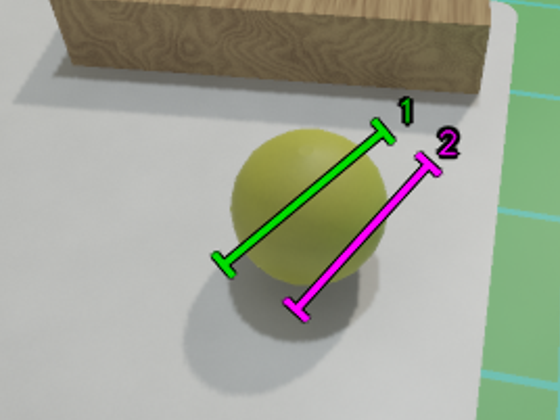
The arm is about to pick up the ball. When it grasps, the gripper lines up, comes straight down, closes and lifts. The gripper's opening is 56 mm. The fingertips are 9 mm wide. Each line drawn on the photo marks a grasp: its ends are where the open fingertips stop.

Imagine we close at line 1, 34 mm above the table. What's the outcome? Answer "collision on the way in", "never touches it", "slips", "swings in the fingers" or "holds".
slips
